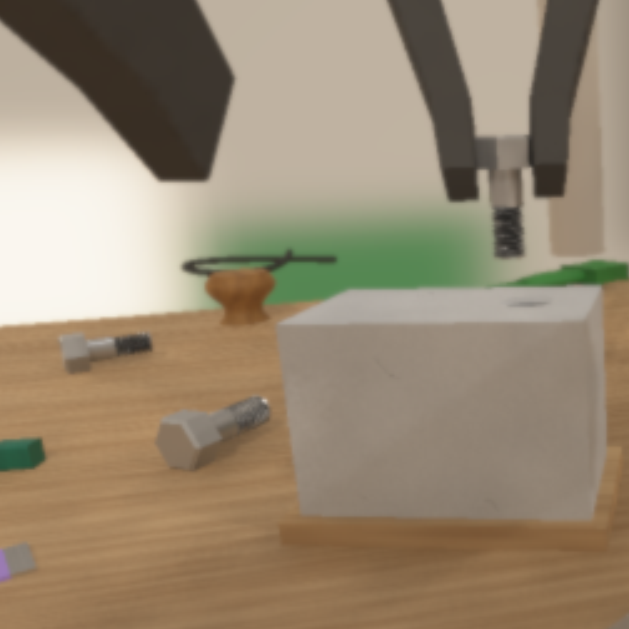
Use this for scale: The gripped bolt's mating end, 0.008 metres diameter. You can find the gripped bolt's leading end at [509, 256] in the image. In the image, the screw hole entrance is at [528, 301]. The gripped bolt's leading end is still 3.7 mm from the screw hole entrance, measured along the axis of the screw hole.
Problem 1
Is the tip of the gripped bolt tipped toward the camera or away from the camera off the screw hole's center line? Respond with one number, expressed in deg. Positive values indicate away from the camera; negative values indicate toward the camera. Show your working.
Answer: If it were straight, the gripped bolt would be seen about 82° from end-on
It's seen about 82° from end-on
Its back end leans 82 - 82 = 0°
Final answer: 0
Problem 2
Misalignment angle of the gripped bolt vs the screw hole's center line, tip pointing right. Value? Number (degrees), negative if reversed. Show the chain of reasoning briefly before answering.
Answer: Tip at [509, 256]
20 mm back along its center line: [504, 169]
If it were straight, that would be at [504, 169]
The difference has a component of 0.0 px left
At about 4.39 px/mm, that's 0.0 / 4.39 = 0.0 mm
Its back end leans asin(0.0 / 20) = 0° that way
Final answer: 0
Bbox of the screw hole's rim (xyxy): [504, 296, 551, 306]
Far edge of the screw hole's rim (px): [527, 297]
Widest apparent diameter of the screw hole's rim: 47 px
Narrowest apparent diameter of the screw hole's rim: 9 px
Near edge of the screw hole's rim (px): [528, 305]
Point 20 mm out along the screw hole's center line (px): [522, 196]
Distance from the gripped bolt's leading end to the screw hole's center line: 37.5 mm
